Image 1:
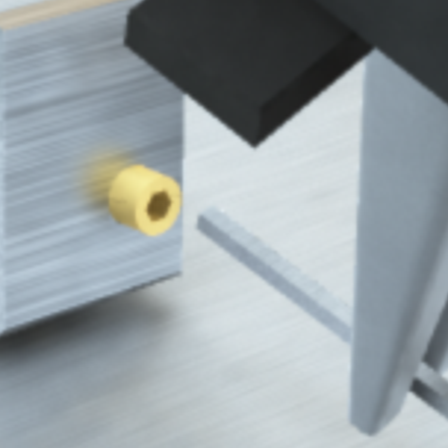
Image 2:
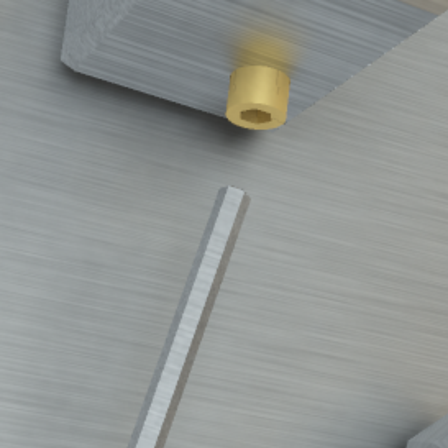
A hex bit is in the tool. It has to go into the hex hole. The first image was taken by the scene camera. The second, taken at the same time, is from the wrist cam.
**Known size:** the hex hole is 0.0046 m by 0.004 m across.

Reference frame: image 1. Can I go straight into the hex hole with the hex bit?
No. Tilt the hex bit's tail end 10 degrees toward the top of the picture and 7 degrees further from the camera, pivoting on its tip. Turn it 22 degrees clockwise, as seen from its tail end. Shift the hex bit 0.9 mm toward the bottom of the picture and 3.6 mm further from the camera. Then slide it straight in.
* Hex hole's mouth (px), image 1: x=158, y=206
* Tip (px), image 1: x=208, y=219
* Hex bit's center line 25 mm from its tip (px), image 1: x=320, y=303
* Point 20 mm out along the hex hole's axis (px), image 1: x=269, y=252
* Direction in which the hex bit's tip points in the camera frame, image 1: [-0.65, -0.44, 0.62]
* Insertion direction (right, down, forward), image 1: [-0.79, -0.32, 0.52]
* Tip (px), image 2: x=235, y=191
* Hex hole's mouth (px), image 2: x=255, y=116
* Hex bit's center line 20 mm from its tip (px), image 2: x=184, y=338
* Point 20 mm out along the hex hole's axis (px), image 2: x=238, y=264
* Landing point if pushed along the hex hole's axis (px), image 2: x=246, y=103
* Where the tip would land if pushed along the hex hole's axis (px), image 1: x=143, y=192
